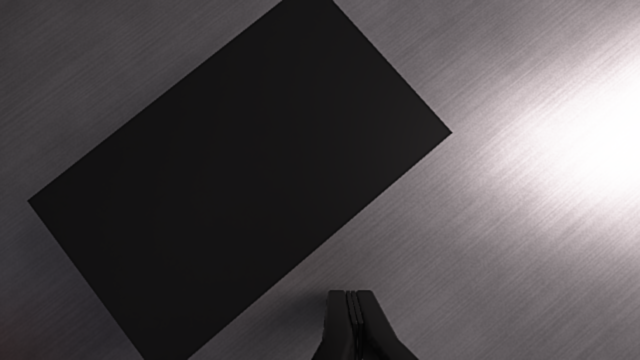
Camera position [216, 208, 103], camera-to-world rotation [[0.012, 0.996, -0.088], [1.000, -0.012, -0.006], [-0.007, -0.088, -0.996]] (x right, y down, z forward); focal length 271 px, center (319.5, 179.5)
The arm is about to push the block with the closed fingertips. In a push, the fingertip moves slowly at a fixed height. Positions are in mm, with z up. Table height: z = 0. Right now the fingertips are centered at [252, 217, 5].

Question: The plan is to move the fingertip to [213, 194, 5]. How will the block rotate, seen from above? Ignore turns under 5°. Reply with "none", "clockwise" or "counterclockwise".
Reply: none
